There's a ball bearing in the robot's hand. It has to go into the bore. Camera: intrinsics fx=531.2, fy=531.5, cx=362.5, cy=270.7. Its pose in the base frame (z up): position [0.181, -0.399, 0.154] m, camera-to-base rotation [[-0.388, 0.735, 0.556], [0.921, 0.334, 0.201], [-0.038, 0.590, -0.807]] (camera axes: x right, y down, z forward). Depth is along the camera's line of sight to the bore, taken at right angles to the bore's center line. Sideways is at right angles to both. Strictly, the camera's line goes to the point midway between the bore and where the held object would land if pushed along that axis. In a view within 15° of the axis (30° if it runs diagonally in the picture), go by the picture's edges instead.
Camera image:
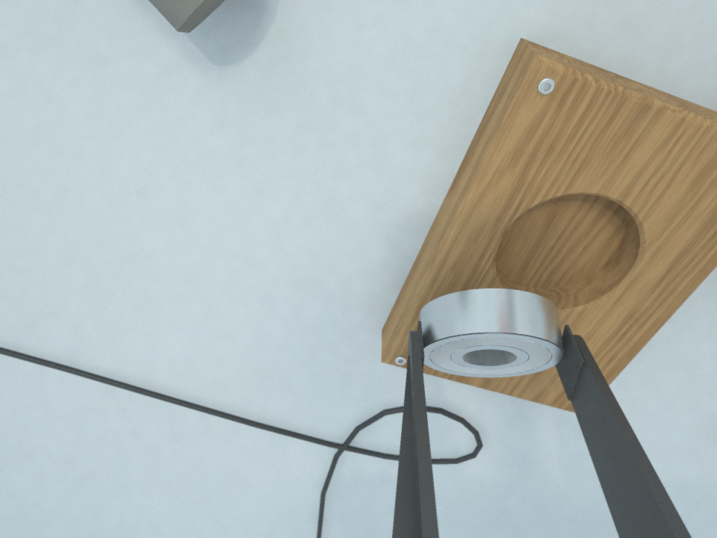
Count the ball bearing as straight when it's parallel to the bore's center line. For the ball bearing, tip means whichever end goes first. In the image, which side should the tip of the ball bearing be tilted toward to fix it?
Left

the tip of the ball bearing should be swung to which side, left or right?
left

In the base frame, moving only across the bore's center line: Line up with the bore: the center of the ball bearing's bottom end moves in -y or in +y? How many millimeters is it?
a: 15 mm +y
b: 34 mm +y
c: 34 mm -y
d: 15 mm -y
a

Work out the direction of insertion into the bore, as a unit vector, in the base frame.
[0.00, 0.00, -1.00]

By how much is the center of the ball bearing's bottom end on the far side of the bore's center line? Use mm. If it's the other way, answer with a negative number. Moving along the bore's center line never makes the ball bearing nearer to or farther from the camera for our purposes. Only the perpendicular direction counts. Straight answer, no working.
5

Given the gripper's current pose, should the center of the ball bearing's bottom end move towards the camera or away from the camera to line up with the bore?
Towards

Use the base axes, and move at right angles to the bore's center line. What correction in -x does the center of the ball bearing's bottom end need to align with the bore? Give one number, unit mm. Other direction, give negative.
24

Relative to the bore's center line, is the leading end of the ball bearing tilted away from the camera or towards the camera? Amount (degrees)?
24.1 deg towards

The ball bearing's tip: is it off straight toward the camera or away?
Toward, by 24.1°.

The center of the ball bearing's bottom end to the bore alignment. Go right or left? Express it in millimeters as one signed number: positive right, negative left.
28

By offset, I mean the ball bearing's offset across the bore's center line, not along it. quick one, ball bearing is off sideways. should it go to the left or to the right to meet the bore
to the right

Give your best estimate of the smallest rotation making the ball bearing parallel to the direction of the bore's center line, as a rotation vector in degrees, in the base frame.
[9, -25, 0]
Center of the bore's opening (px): x=567, y=258
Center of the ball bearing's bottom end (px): x=487, y=317
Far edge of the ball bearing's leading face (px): x=505, y=339
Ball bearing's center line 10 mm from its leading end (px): x=488, y=348
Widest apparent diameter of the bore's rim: 149 px
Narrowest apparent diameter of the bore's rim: 110 px
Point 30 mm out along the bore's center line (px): x=598, y=324
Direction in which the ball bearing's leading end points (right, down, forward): [0.06, -0.89, 0.45]
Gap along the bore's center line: 10 mm
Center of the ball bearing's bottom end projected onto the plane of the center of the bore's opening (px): x=482, y=297
